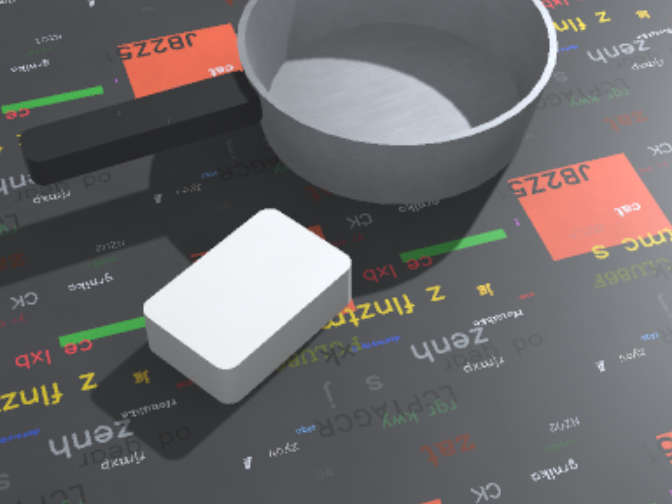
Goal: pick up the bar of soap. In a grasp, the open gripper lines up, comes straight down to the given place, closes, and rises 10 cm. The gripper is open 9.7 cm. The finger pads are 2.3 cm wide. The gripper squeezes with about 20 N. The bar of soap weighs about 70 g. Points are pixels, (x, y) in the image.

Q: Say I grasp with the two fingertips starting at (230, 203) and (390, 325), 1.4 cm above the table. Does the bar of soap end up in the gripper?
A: Yes.
